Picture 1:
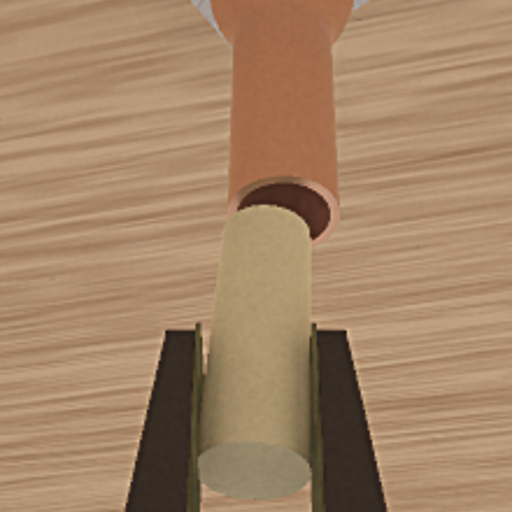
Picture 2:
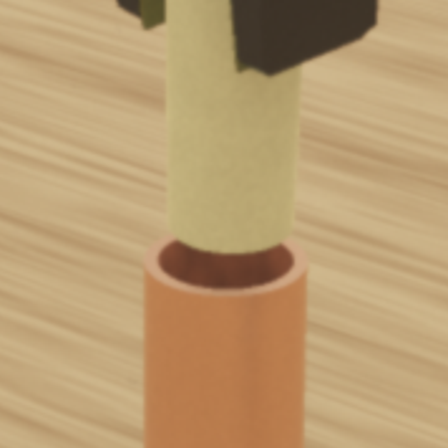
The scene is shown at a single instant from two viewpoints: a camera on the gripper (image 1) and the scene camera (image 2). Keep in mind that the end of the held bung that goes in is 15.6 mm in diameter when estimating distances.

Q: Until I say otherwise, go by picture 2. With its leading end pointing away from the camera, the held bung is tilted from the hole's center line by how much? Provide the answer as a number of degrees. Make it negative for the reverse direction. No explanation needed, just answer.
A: 2.3
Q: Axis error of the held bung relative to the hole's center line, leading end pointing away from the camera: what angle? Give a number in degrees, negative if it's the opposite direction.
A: 2.3
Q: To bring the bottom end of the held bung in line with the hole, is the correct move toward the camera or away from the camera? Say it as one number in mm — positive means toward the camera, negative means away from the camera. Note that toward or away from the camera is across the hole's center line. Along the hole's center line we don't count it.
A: -3.3
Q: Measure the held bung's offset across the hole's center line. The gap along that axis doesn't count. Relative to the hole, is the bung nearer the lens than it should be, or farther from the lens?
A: Nearer
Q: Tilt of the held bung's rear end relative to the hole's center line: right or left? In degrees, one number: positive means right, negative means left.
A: 0.6
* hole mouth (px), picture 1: [283, 216]
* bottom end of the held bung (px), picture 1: [266, 236]
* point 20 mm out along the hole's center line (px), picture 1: [283, 309]
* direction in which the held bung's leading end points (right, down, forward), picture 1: [0.05, -0.82, 0.58]
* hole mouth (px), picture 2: [225, 259]
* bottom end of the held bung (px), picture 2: [230, 223]
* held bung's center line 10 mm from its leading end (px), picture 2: [232, 144]
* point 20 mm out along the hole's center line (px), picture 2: [227, 100]
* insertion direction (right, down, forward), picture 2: [-0.01, 0.95, 0.32]
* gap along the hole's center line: 6.1 mm
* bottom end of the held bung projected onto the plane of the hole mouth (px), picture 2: [230, 272]
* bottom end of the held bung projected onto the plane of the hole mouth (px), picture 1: [266, 209]
